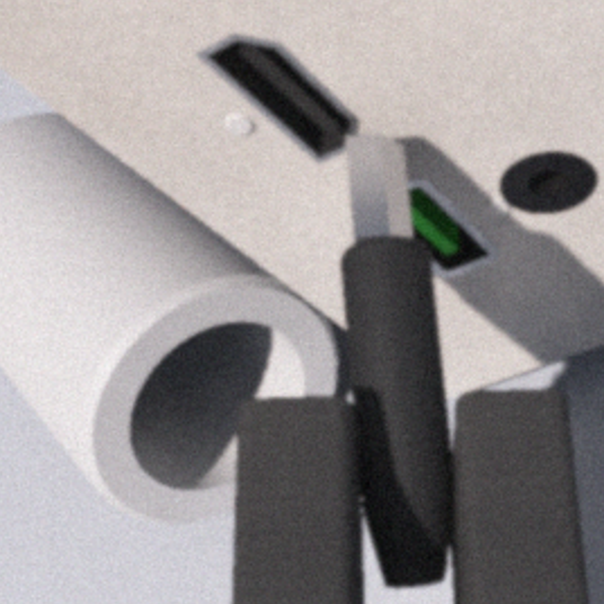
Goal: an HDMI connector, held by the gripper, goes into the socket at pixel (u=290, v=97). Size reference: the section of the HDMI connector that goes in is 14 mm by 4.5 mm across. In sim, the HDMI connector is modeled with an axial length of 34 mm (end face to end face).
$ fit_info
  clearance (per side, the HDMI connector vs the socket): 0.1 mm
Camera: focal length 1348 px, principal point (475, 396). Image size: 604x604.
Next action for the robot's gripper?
Tilt the HDMI connector's rear end 4° left and 13° closer to the camera, pivoting on its leading end. Twist it 33° counterclockwise, as seen from its rear end. Move the HDMI connector 7 mm left and 7 mm closer to the camera. Then slide it straight in.
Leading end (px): (375, 172)
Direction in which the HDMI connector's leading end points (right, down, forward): [-0.11, -0.95, 0.28]
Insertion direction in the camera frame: [-0.06, -0.87, 0.49]
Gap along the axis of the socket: 2 mm
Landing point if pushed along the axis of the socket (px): (374, 155)
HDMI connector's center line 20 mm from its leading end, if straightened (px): (381, 381)
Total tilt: 14°
